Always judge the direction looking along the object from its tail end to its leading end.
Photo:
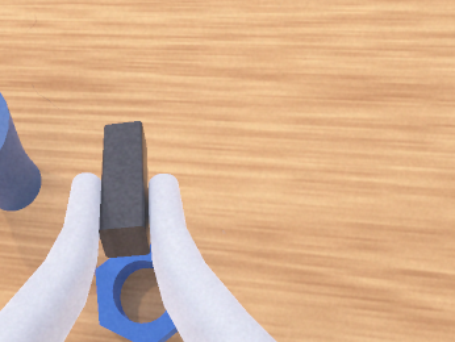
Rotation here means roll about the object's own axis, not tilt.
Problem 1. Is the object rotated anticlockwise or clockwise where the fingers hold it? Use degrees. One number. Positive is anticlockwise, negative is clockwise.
10
